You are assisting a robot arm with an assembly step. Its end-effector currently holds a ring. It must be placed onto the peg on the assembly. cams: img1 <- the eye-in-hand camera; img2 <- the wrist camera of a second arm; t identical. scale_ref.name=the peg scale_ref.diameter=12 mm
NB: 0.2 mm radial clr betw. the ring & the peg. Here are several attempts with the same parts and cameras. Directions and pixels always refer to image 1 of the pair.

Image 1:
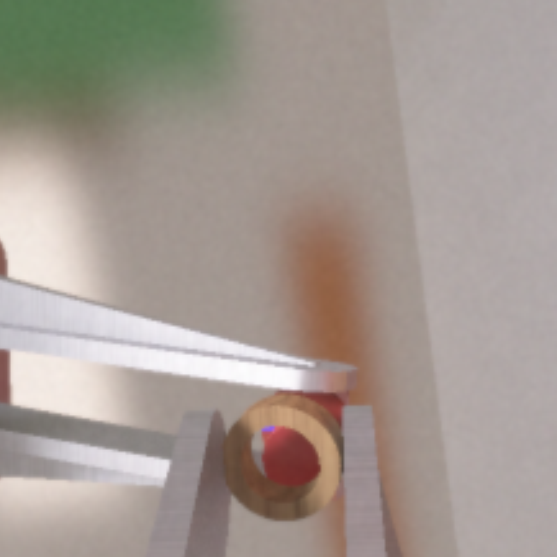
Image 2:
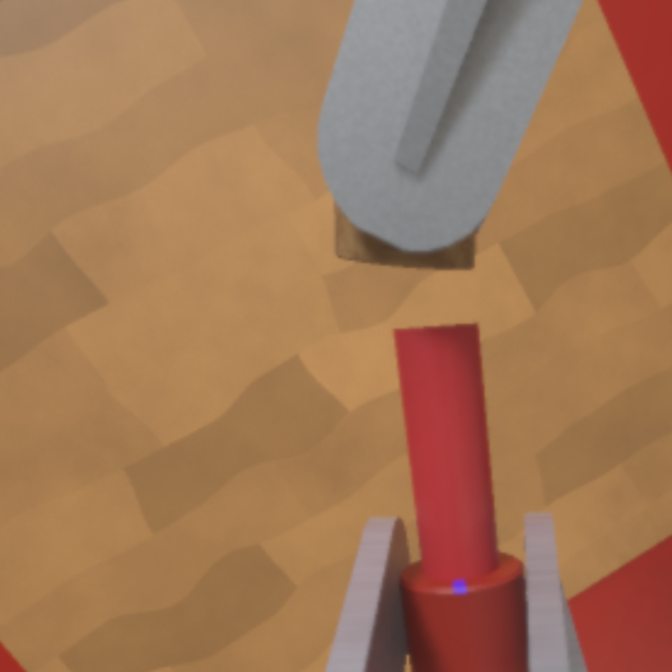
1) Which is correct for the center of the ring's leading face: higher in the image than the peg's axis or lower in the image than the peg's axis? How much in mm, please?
3.1 mm higher
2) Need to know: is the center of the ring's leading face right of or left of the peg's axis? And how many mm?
0.7 mm left
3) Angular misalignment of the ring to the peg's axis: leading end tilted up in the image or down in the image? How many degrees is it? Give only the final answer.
9 degrees up

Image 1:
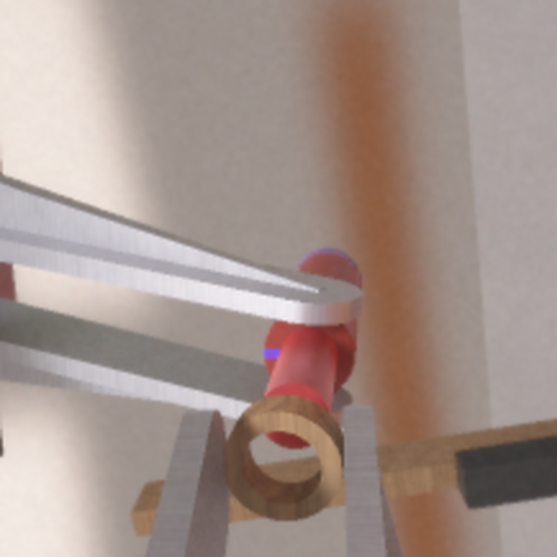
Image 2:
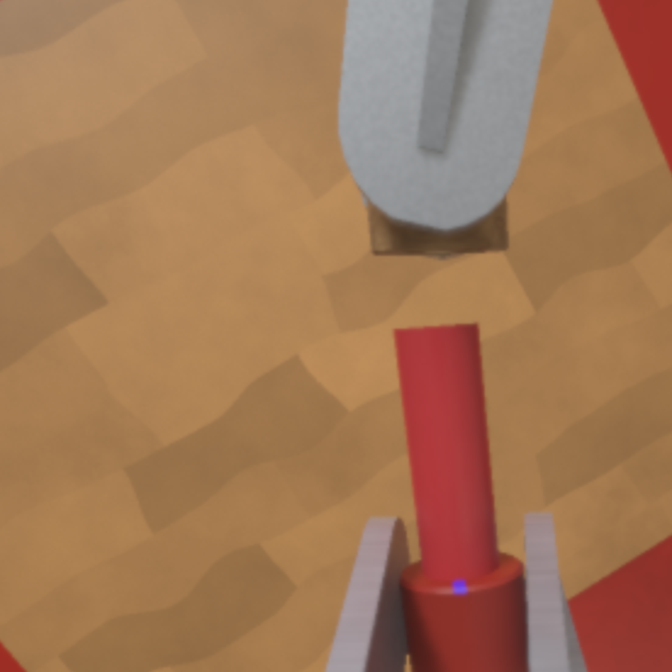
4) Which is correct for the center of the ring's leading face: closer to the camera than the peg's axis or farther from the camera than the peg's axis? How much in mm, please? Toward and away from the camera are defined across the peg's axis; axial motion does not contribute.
1.7 mm farther
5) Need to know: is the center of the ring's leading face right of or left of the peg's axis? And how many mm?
0.4 mm right
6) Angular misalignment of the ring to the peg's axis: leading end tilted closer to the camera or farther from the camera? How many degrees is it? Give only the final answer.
2 degrees closer

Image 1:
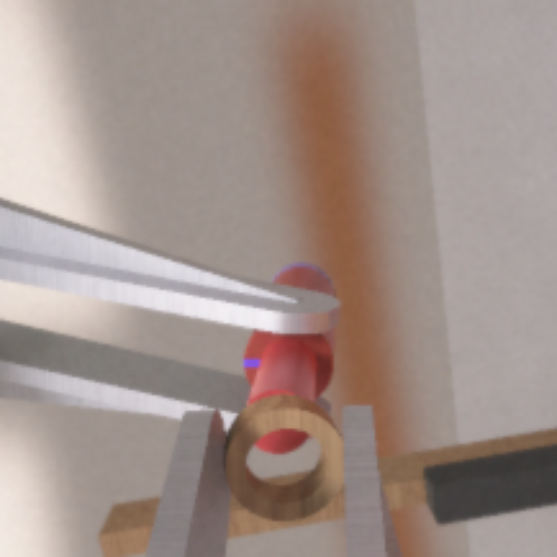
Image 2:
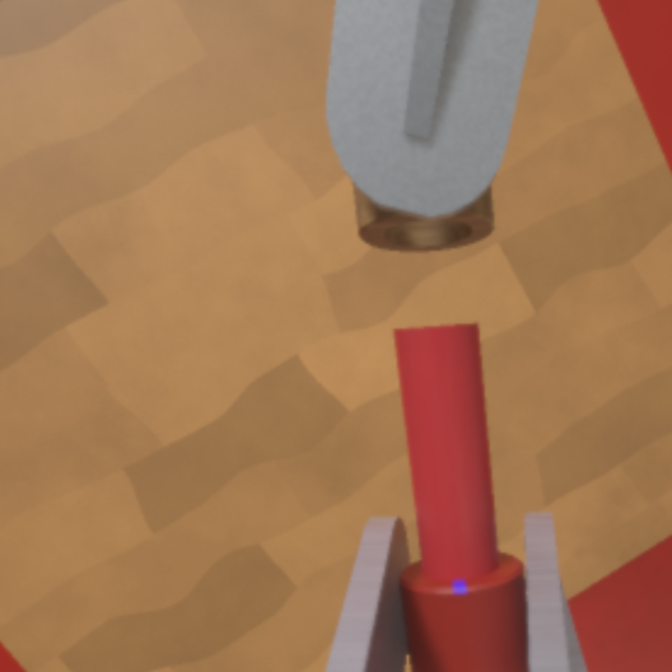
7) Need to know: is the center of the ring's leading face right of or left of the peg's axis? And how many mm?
1.6 mm right
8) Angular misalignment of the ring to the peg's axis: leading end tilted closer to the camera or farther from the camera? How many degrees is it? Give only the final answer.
2 degrees farther

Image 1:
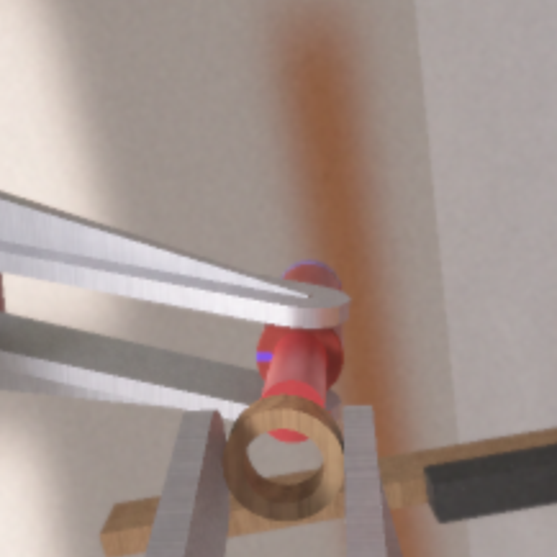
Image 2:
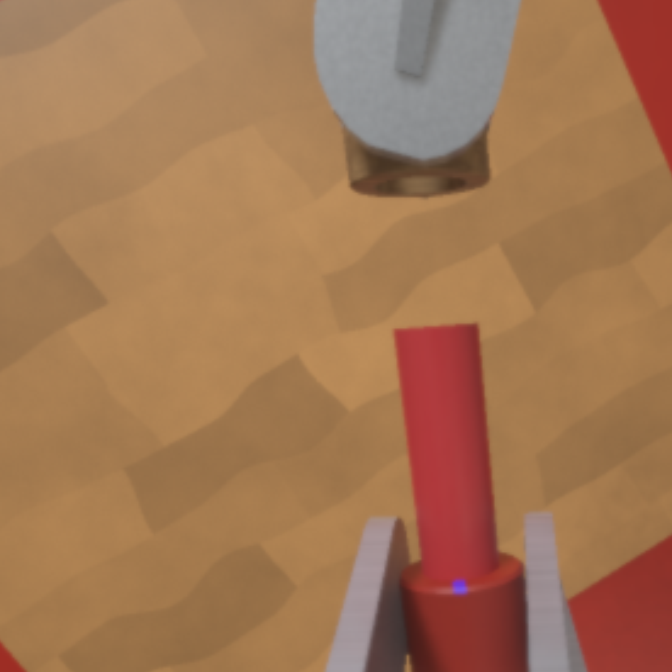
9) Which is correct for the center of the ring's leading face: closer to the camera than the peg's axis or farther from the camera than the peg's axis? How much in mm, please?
0.0 mm
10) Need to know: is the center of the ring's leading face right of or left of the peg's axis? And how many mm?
0.0 mm
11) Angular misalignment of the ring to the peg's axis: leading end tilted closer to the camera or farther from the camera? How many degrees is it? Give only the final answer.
0 degrees

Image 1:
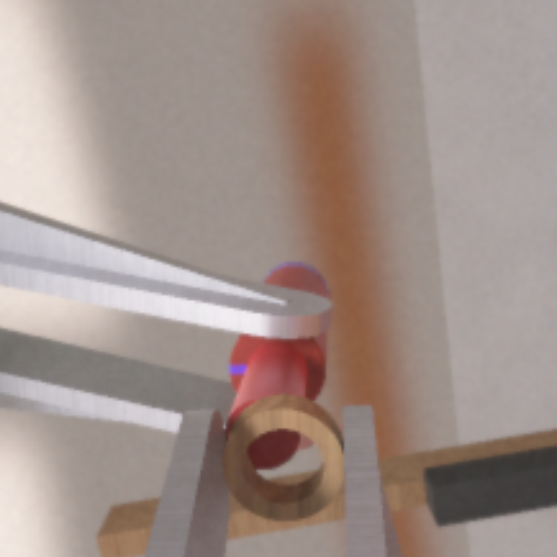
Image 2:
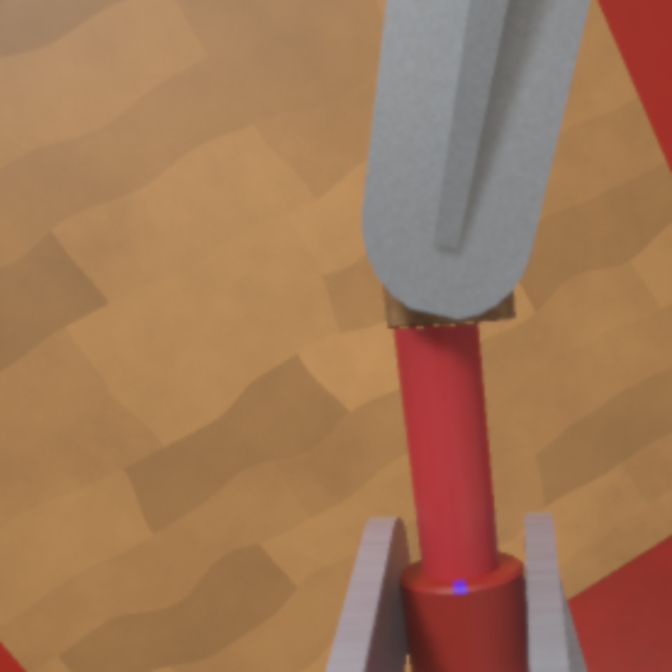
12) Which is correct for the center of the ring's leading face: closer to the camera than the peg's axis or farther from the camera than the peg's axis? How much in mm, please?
1.5 mm farther
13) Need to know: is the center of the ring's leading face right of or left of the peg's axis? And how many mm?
4.1 mm right
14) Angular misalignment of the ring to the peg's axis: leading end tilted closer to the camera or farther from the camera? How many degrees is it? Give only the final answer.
0 degrees

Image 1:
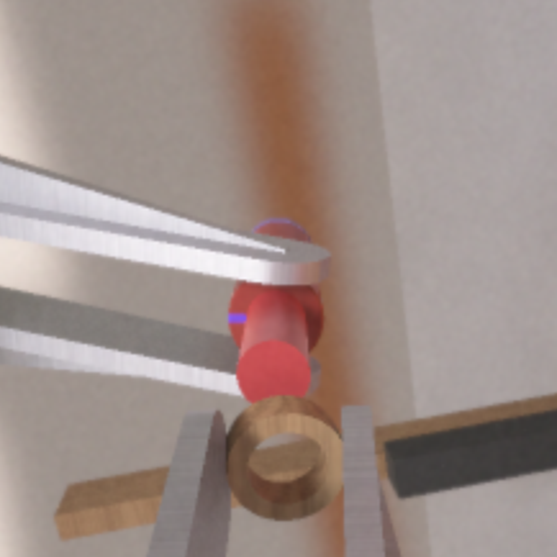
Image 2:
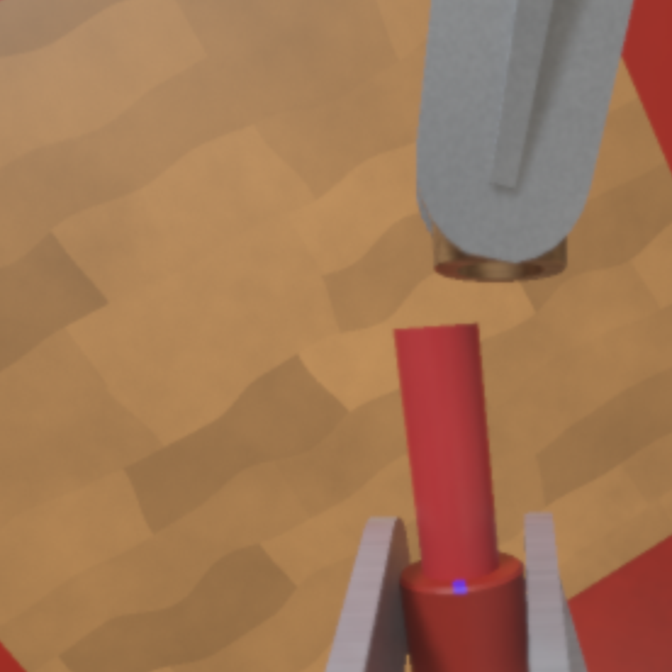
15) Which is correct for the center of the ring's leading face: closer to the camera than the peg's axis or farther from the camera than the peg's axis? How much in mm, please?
9.7 mm farther
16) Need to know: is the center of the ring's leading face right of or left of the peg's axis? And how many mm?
1.8 mm right
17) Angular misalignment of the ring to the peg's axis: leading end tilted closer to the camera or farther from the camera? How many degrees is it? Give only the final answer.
3 degrees closer
